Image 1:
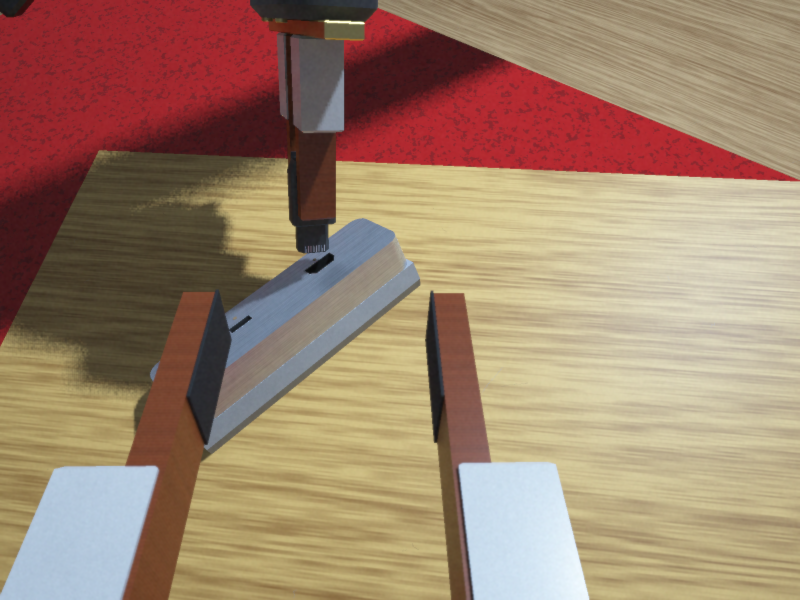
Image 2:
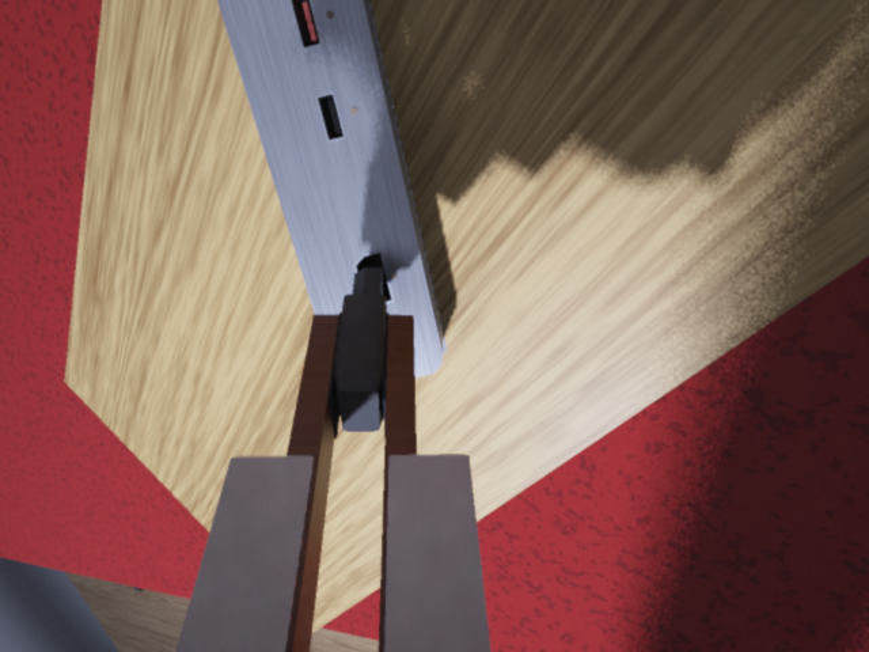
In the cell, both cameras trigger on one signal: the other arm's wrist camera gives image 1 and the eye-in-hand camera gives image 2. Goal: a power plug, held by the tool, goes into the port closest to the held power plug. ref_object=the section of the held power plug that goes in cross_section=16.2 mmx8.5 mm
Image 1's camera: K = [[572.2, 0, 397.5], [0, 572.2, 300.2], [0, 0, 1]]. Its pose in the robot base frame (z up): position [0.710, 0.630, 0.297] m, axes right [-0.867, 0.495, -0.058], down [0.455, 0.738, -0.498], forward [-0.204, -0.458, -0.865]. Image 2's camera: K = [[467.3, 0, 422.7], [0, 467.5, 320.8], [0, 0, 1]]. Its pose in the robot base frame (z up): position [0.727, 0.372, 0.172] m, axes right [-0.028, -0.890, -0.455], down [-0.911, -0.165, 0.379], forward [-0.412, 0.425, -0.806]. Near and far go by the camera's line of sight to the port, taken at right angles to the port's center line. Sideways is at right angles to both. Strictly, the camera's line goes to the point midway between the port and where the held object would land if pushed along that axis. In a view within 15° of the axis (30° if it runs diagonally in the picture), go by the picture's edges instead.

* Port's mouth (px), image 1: (321, 264)
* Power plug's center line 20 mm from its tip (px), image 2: (365, 332)
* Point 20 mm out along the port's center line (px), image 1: (304, 234)
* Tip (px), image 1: (313, 250)
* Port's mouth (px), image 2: (373, 279)
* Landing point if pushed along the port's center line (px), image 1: (321, 264)

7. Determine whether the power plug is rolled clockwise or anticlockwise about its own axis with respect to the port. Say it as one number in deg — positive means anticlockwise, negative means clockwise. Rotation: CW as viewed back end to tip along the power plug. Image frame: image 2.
-15

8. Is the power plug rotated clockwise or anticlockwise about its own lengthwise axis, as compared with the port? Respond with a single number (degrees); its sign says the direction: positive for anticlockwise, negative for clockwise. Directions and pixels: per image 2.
-15
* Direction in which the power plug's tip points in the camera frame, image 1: [-0.04, 0.90, 0.44]

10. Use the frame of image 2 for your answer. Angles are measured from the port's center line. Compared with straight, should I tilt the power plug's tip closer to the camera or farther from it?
Farther from the camera.

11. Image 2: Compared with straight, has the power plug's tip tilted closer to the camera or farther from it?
Closer to the camera.
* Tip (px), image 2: (369, 287)

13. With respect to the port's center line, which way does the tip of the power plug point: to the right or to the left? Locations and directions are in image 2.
Left

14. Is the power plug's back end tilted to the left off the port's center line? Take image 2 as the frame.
No
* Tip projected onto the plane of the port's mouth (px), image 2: (373, 279)
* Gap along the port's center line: 10 mm
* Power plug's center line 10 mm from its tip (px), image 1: (312, 231)
